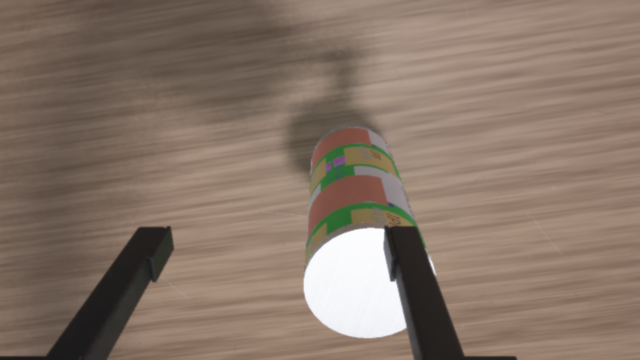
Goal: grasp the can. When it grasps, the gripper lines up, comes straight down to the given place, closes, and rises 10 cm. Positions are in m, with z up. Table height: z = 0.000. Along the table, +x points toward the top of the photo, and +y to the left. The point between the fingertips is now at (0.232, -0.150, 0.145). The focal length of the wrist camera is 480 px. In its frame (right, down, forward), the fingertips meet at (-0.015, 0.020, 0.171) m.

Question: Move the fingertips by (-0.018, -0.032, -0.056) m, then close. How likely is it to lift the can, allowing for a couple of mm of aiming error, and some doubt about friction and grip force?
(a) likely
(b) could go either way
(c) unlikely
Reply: a

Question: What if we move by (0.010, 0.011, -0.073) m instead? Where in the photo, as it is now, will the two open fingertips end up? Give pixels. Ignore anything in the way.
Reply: (191, 142) and (344, 141)

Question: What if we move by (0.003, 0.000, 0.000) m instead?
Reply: (171, 229) and (383, 228)

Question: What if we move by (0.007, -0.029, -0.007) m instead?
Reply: (254, 209) and (461, 208)
